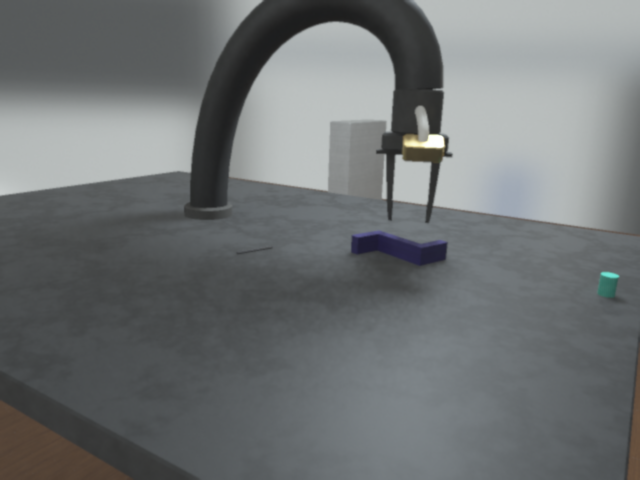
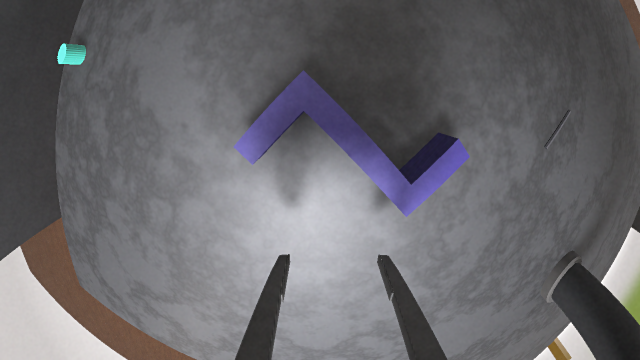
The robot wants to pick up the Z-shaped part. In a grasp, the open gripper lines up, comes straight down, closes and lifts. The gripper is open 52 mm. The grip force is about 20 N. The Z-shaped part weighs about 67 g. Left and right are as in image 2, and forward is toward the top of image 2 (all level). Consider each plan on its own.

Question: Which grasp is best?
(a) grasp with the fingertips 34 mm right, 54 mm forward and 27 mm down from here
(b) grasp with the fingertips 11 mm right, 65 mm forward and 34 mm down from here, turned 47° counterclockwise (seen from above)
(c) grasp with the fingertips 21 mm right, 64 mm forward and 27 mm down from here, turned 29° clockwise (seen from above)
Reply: (b)

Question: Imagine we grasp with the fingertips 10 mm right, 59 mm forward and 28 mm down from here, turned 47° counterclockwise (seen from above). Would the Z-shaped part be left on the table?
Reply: No

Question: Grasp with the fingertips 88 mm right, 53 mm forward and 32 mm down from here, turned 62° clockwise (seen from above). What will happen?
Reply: A finger catches its edge, and pushes it aside.
